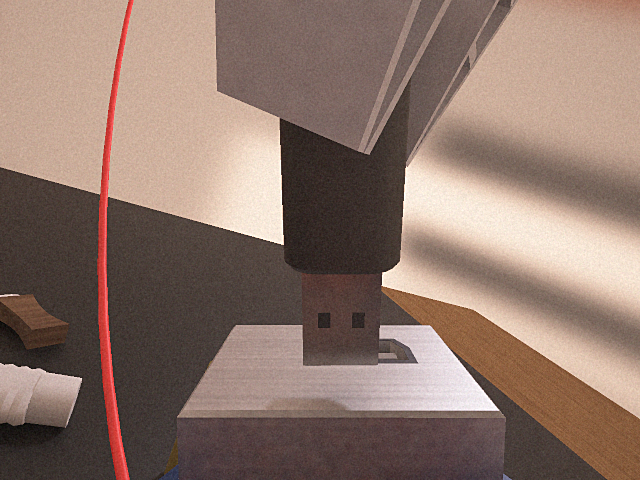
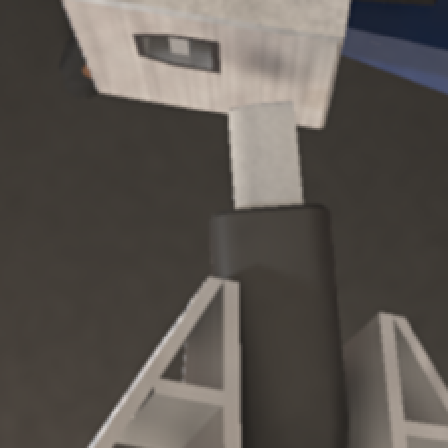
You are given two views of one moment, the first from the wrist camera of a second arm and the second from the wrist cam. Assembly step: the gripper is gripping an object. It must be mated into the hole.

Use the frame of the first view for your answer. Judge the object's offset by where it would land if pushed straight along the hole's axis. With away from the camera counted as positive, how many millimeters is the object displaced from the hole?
-10.4 mm
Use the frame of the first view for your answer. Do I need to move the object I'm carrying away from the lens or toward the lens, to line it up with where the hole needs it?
I need to move it away from the lens.
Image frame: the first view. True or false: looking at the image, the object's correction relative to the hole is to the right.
True
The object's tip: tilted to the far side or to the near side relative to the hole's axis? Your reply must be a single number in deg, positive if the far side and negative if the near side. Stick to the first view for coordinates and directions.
14
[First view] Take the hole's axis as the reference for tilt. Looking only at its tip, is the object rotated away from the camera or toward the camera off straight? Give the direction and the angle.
Away from the camera, 14°
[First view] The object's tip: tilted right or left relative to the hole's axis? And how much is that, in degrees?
left, 1°
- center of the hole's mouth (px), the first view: [373, 350]
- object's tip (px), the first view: [339, 347]
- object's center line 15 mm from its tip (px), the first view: [340, 223]
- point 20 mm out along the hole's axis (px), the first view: [375, 204]
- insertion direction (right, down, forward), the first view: [0.00, 0.99, 0.11]
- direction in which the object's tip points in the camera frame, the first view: [0.00, 0.94, 0.34]
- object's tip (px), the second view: [260, 112]
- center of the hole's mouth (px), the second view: [177, 51]
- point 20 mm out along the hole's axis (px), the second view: [142, 226]
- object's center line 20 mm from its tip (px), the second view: [274, 287]
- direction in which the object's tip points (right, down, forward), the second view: [-0.08, -0.93, 0.36]
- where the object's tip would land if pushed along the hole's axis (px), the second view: [265, 80]
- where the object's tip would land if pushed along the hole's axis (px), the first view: [338, 380]
